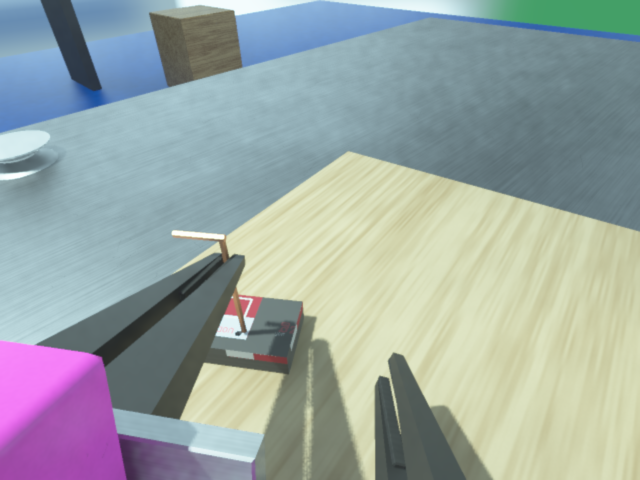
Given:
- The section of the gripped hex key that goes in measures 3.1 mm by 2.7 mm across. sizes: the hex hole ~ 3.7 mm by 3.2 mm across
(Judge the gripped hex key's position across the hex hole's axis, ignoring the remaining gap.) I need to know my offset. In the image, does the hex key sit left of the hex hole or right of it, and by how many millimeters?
Right of it, 3 mm
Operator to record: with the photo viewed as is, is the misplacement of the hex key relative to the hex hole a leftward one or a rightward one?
Rightward
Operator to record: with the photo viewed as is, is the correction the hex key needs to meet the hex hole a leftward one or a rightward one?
Leftward
